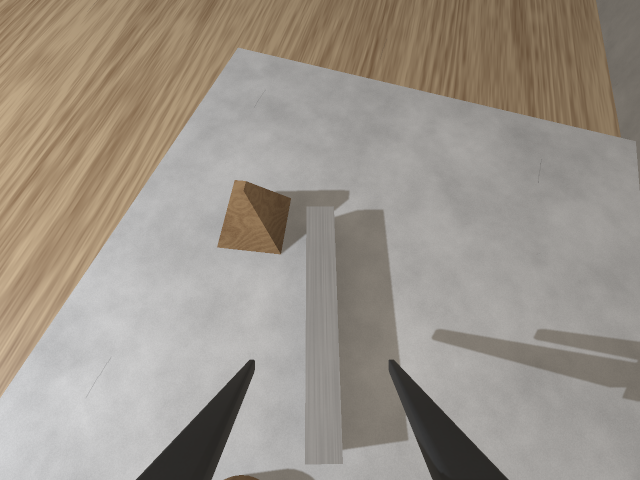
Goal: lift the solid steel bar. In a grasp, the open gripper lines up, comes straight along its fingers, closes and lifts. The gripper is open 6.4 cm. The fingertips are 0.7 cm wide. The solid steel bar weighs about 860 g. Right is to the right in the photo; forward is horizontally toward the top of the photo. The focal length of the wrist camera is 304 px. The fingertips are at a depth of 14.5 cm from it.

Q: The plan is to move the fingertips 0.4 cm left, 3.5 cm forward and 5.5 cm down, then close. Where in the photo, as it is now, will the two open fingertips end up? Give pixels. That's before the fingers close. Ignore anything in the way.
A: (269, 311) and (362, 311)

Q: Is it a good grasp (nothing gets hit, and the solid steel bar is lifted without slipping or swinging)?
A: Yes.
